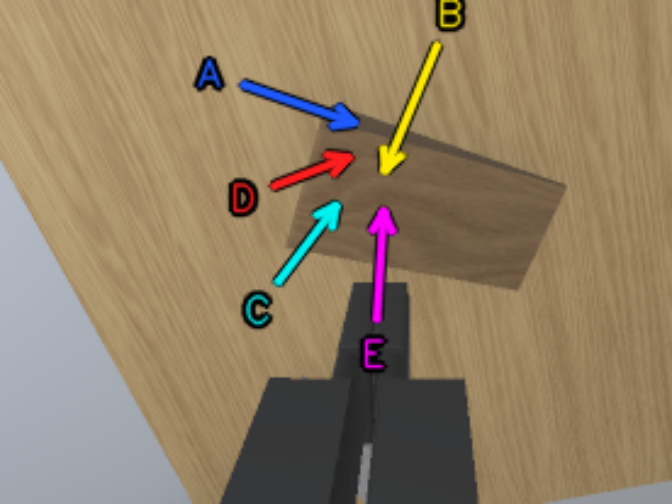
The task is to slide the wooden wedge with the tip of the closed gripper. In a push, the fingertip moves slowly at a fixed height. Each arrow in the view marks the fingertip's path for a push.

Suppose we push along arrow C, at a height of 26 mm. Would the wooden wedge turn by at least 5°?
Yes.
